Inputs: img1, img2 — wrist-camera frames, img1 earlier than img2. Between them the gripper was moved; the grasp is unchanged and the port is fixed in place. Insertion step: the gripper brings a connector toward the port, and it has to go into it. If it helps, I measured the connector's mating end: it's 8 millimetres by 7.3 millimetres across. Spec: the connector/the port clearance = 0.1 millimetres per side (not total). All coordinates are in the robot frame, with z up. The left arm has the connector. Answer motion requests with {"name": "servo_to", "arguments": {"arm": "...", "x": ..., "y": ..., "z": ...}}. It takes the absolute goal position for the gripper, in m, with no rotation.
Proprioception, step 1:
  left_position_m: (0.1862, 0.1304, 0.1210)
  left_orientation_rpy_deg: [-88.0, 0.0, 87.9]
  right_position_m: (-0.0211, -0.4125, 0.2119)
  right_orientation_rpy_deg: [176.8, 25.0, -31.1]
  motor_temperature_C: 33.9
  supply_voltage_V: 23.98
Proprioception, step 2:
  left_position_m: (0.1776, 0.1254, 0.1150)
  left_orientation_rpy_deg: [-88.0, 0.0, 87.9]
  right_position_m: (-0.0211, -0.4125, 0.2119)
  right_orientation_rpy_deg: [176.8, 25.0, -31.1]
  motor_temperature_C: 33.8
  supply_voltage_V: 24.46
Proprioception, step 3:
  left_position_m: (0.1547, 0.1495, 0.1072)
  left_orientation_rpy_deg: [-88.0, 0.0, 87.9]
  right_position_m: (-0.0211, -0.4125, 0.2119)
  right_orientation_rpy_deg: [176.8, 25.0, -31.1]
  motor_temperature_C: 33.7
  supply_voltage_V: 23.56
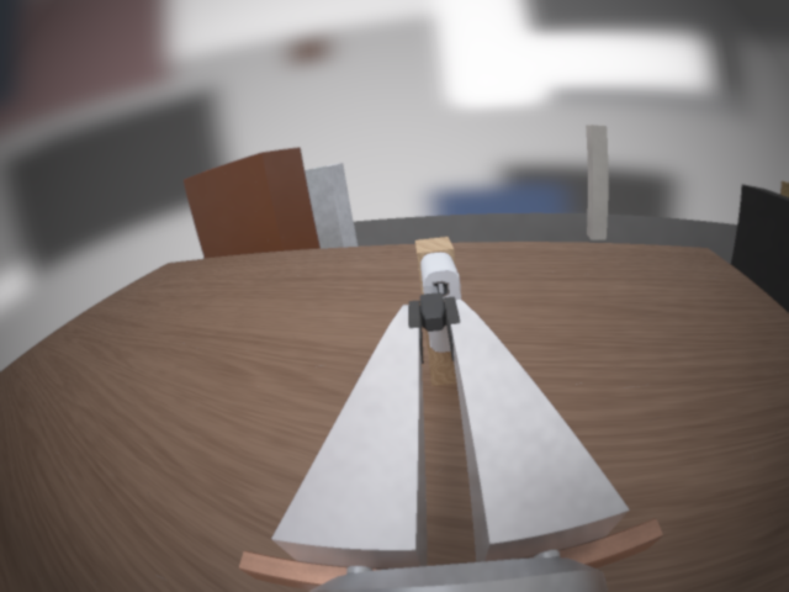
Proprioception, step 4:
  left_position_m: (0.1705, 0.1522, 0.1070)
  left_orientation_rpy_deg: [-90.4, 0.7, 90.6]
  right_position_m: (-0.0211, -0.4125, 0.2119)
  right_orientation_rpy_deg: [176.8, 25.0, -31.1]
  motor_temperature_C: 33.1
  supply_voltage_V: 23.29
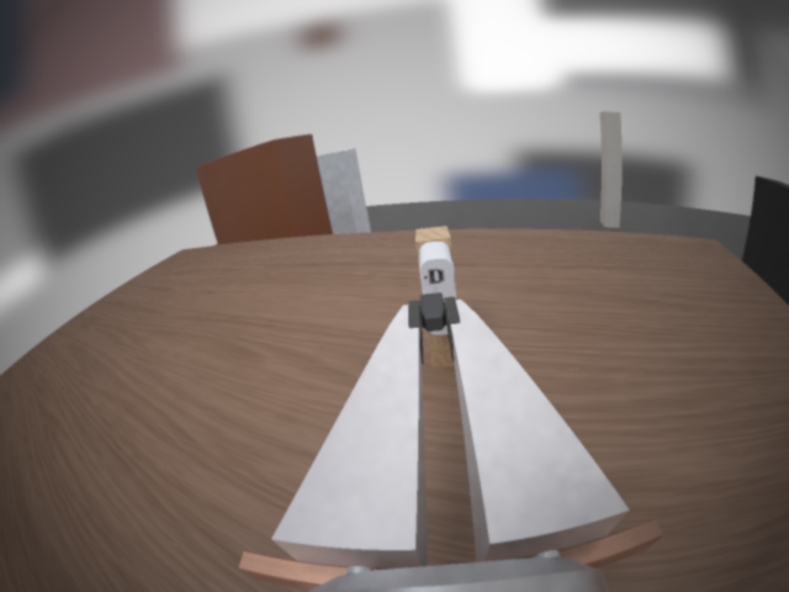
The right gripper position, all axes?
(-0.0211, -0.4125, 0.2119)
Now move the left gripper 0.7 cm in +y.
{"name": "servo_to", "arguments": {"arm": "left", "x": 0.1705, "y": 0.1592, "z": 0.1070}}
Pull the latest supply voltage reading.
23.29 V
